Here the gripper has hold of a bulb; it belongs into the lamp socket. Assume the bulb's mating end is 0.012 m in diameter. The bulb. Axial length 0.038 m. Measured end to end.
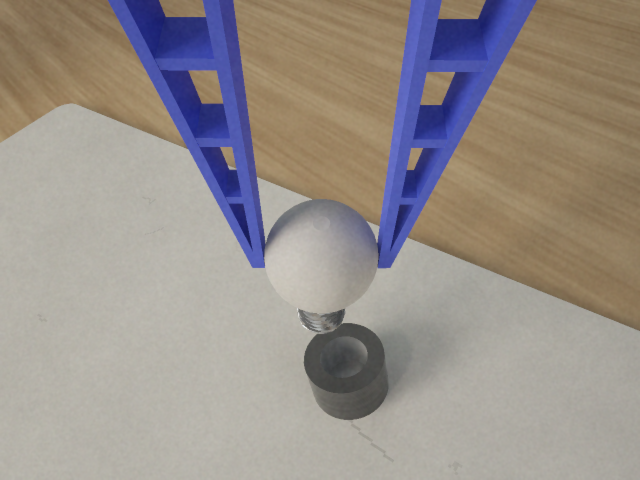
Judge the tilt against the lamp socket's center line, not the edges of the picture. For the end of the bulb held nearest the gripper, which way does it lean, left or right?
right

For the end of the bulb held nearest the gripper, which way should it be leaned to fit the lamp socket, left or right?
left

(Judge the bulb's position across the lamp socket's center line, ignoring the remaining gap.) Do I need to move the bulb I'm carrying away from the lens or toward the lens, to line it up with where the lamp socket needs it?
I need to move it toward the lens.

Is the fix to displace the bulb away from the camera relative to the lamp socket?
No

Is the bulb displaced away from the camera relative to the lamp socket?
Yes

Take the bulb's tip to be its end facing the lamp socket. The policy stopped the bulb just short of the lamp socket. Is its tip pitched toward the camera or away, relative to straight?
Its tip is pitched away from the camera.

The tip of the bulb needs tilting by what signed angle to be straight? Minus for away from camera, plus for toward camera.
+12°

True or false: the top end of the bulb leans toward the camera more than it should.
True

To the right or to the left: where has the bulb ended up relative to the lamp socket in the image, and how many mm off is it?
To the left, 2.8 mm

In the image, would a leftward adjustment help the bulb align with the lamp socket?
No
